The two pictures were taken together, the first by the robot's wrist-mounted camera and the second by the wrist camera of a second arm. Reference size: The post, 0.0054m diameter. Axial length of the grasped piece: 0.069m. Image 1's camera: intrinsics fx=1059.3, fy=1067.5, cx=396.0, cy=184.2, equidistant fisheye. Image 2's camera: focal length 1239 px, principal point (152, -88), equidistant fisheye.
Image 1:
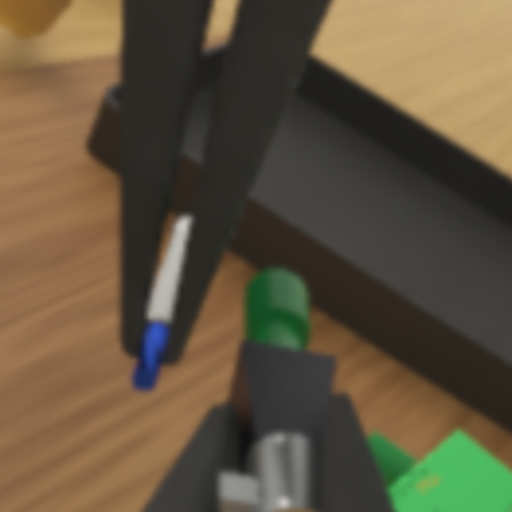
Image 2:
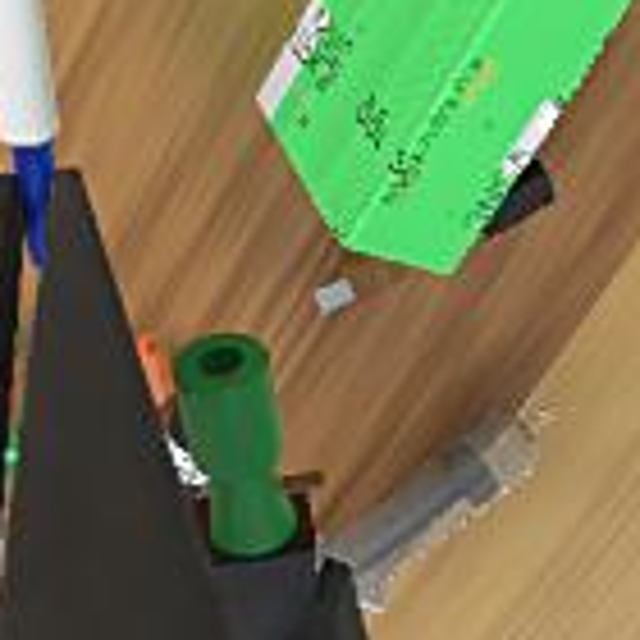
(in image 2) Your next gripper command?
Tilt the grasped piece's tail end 5° left, pivoting on its leading end. Shift the grasped piece 0.0199 m left and 0.0266 m farther from the camera. Then guide it straight on.

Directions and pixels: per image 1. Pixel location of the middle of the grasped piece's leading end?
(274, 297)

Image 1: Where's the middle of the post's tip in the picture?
(143, 381)

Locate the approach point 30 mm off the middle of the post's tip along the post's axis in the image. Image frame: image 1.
(117, 467)

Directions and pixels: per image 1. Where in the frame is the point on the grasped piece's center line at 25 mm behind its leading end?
(279, 367)

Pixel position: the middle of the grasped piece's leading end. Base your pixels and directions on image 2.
(219, 361)

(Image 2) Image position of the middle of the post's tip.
(49, 258)

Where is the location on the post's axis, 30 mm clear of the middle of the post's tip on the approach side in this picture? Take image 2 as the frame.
(77, 420)

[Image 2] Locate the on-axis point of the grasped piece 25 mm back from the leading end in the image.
(248, 501)

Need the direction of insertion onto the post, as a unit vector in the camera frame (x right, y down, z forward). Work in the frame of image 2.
[-0.10, -0.95, -0.30]

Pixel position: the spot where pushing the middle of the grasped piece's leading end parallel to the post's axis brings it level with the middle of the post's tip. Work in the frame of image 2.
(219, 355)

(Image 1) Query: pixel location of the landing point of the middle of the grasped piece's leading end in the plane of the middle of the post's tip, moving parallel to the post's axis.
(275, 295)
